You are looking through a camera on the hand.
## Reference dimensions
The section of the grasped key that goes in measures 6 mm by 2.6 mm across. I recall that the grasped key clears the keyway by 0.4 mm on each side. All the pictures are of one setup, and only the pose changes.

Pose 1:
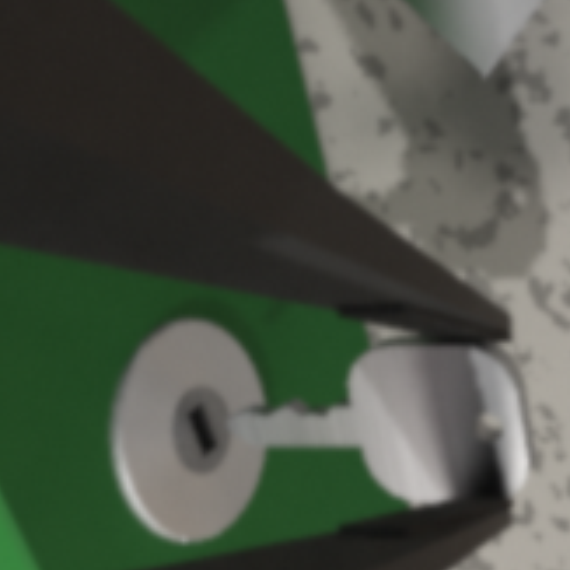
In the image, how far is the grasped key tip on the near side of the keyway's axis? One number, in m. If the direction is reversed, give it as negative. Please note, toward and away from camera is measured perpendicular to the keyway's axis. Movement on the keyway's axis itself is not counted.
-0.0017

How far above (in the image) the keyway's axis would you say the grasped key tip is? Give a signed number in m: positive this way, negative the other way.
0.0011

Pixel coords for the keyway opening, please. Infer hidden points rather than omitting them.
(202, 430)

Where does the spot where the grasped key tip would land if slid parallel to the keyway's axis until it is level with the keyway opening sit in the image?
(210, 422)

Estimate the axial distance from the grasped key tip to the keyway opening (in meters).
0.0036 m

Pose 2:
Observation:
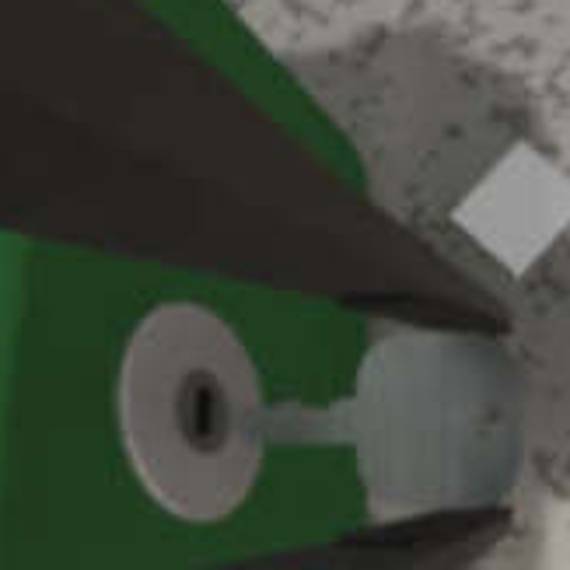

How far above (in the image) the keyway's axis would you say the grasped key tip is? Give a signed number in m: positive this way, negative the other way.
-0.0018

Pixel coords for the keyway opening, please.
(203, 411)

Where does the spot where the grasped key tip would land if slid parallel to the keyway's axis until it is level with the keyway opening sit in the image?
(205, 424)

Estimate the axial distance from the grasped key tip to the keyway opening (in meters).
0.0044 m

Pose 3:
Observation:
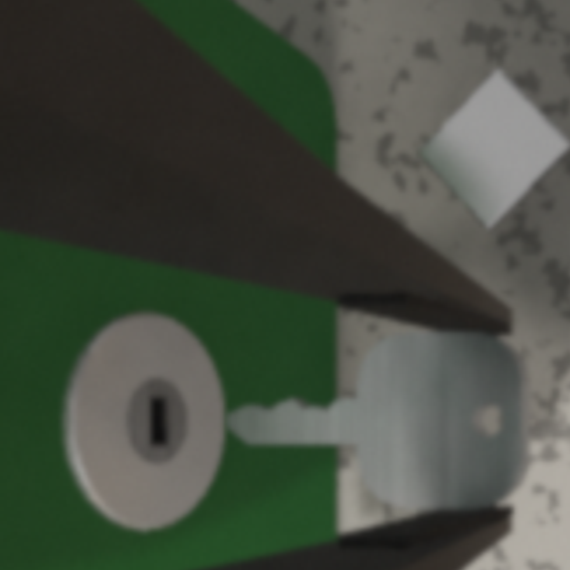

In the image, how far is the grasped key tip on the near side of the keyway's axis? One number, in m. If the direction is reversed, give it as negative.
0.0000

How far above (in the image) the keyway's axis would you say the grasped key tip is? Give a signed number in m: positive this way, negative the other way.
0.0000

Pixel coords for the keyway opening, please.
(158, 421)

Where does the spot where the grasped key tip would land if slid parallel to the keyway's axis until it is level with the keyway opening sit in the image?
(158, 421)

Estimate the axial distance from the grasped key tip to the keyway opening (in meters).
0.0118 m

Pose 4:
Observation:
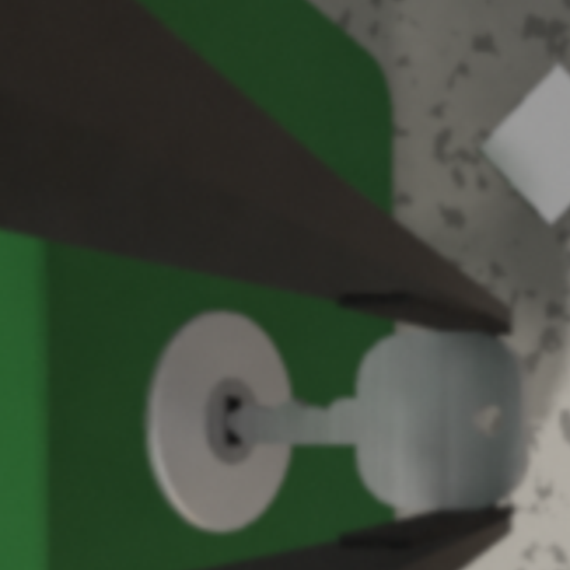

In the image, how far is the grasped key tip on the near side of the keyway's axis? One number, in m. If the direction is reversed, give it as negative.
0.0000

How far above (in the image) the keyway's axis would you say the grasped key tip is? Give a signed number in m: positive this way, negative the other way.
0.0000

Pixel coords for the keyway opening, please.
(232, 420)

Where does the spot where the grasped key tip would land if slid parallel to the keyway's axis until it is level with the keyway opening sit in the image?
(232, 420)

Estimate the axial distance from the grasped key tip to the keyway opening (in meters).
0.0002 m

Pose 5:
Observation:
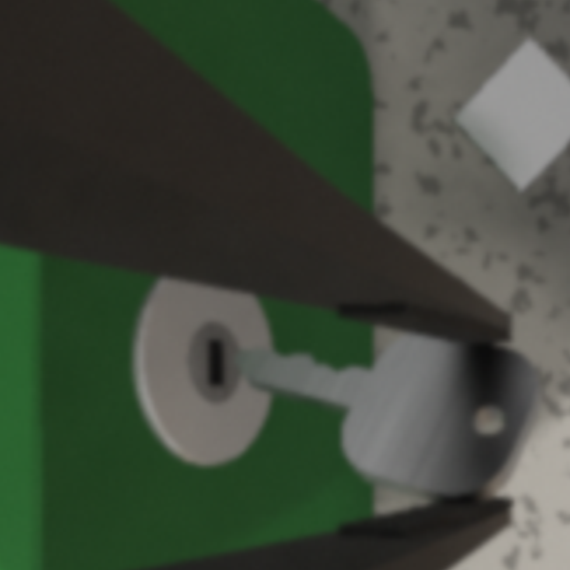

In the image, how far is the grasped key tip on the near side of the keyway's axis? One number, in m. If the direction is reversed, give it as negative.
0.0071

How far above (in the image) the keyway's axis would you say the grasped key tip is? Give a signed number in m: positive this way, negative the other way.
0.0003

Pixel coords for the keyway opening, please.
(215, 362)

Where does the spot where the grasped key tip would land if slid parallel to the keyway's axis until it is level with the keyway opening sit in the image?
(182, 361)

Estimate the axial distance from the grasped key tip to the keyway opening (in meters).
0.0092 m

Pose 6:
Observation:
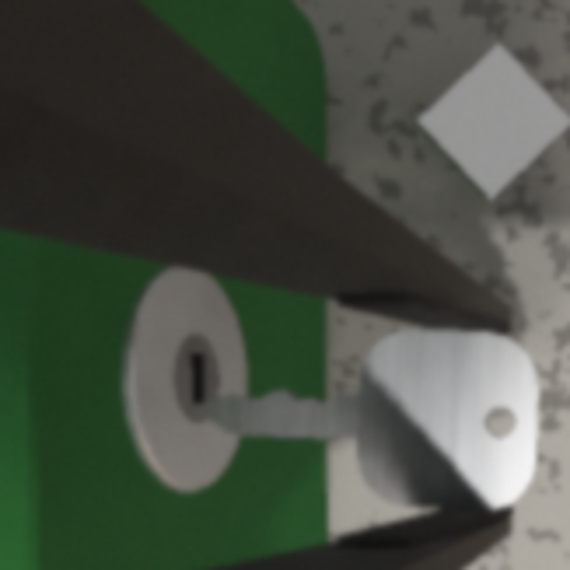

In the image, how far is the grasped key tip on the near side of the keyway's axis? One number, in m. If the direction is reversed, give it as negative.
0.0055

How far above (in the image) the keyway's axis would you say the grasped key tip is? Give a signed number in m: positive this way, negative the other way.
-0.0040

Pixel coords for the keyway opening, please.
(197, 378)

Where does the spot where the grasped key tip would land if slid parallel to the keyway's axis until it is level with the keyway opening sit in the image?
(176, 409)

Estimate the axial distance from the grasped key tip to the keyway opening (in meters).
0.0044 m

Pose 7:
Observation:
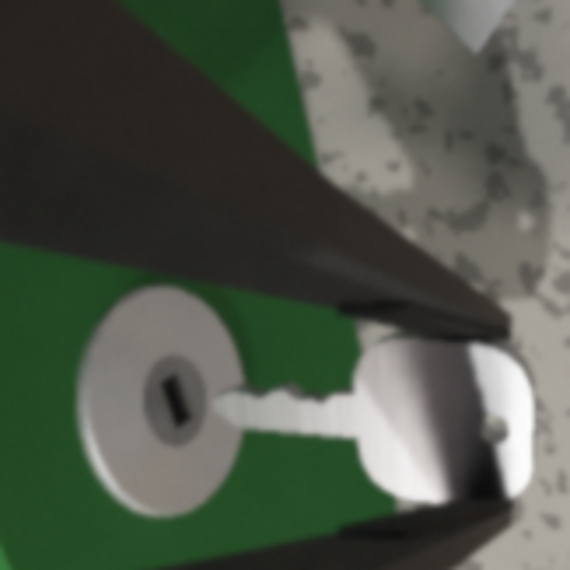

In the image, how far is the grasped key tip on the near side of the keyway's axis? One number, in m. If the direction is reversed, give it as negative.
-0.0012

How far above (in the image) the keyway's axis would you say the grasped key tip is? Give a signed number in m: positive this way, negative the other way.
0.0000

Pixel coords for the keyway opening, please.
(176, 401)

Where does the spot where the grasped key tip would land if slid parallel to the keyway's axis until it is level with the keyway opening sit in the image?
(182, 401)

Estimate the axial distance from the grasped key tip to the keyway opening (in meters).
0.0054 m

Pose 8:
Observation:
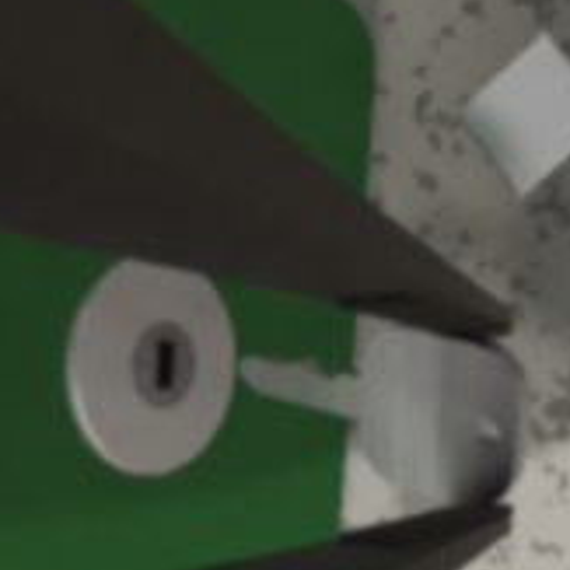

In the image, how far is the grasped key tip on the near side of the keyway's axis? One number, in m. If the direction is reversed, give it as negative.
-0.0044

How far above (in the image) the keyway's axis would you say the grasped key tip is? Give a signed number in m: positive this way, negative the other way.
0.0011

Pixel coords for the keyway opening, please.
(165, 365)

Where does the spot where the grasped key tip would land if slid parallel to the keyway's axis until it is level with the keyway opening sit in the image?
(188, 359)

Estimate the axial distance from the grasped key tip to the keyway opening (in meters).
0.0092 m
